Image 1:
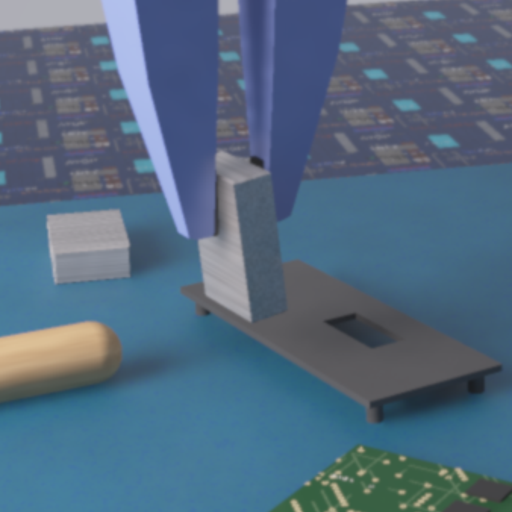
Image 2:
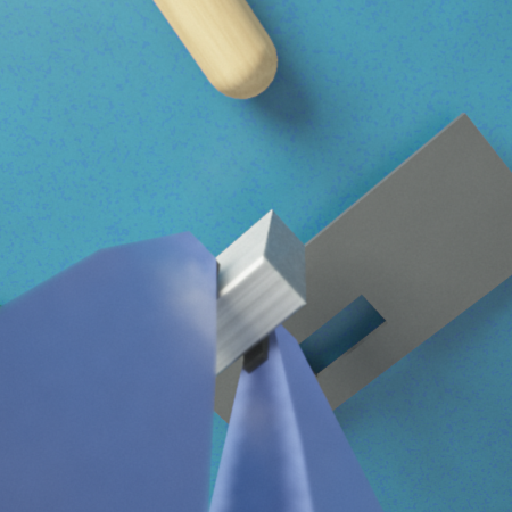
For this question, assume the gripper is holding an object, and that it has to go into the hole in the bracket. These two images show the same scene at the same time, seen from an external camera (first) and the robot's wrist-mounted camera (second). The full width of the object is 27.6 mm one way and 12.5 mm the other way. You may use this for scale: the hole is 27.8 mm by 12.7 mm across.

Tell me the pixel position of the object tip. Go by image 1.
(246, 304)
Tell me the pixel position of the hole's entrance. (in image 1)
(363, 330)
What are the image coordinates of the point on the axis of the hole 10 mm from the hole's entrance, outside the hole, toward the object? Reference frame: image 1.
(362, 300)
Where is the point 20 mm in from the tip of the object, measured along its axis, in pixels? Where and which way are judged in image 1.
(238, 242)
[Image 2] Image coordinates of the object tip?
(248, 261)
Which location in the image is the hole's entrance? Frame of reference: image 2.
(339, 337)
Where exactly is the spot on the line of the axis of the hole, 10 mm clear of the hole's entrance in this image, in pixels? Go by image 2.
(343, 353)
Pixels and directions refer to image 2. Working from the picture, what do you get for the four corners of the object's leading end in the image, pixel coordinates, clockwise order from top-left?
(197, 277), (272, 212), (301, 244), (226, 307)
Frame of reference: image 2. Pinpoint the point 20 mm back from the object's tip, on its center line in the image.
(241, 285)
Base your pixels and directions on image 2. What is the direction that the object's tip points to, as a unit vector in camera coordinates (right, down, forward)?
[0.04, -0.25, 0.97]
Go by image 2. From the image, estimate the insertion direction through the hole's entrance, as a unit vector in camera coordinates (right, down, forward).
[-0.02, -0.32, 0.95]
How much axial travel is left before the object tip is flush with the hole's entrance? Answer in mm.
17.7 mm
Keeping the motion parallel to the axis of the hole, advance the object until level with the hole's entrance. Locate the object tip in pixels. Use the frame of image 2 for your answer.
(249, 239)
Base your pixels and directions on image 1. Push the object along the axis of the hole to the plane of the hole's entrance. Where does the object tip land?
(248, 358)
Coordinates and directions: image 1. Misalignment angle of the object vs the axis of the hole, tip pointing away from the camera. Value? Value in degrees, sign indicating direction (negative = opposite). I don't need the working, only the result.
3
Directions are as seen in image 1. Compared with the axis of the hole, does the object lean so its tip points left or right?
Right
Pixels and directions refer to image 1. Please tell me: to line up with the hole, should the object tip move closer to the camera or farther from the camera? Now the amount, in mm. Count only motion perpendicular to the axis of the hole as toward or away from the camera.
20.7 mm farther
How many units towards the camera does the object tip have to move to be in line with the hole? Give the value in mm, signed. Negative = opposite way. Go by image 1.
-20.7
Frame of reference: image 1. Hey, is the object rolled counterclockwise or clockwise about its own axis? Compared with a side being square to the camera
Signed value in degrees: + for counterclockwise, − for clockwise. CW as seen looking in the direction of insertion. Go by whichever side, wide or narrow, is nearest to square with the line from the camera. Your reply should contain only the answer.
27
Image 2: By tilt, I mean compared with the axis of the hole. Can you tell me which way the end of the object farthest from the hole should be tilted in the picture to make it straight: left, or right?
Right
